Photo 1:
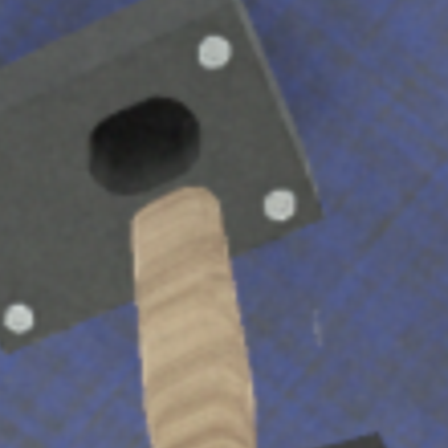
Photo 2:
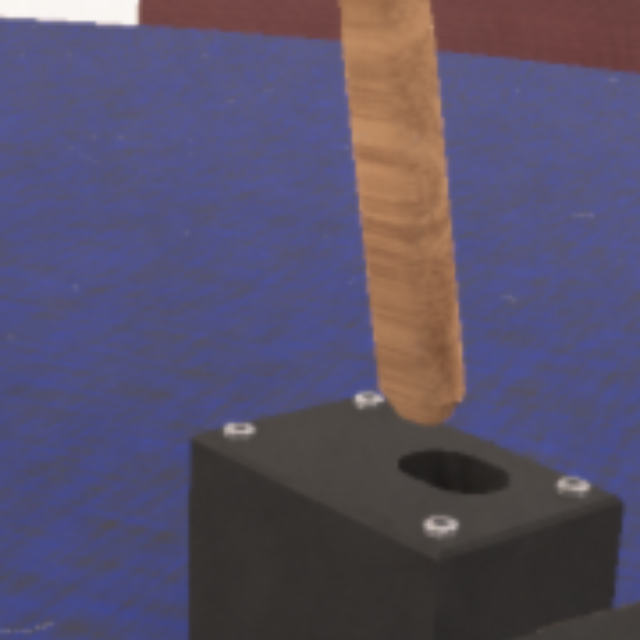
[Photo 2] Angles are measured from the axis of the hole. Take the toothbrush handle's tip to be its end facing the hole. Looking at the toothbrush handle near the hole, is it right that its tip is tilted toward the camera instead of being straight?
No
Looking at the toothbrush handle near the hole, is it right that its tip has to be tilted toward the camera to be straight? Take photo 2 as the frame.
Yes
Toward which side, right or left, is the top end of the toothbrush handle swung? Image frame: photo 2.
left
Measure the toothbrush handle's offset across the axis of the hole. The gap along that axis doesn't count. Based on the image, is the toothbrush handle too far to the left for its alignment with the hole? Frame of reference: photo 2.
Yes
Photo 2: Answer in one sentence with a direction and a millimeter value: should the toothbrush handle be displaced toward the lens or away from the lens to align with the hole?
It should be displaced 6.9 mm away from the lens.
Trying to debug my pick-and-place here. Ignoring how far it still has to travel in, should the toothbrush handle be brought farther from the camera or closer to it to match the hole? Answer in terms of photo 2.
Farther
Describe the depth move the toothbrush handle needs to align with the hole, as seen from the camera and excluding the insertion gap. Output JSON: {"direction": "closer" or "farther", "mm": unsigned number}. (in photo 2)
{"direction": "farther", "mm": 6.9}
